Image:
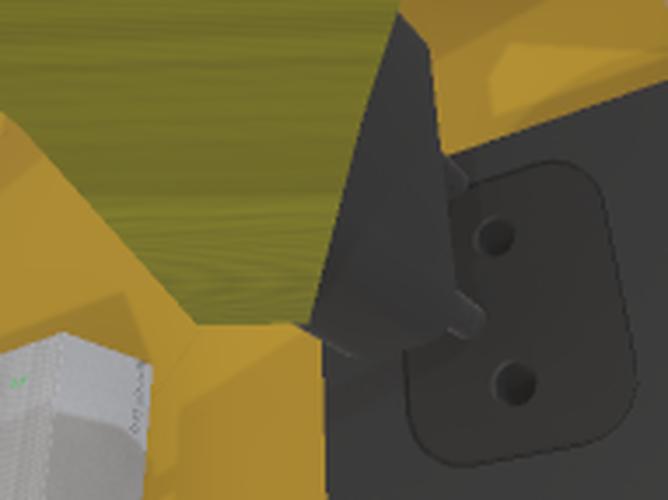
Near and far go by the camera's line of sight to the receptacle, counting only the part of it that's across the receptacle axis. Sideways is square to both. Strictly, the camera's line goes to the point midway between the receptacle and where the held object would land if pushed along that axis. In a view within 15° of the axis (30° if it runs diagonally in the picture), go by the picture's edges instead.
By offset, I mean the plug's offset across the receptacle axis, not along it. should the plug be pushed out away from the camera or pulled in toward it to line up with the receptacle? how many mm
pulled in toward the camera, 8.4 mm
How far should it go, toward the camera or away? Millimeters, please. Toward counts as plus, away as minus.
+8.4 mm
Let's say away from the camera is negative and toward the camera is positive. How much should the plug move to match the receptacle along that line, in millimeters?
+8.4 mm
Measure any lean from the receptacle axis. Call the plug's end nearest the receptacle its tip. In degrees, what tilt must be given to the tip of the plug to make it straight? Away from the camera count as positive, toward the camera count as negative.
-2°
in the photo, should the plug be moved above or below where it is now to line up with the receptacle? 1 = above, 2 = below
2
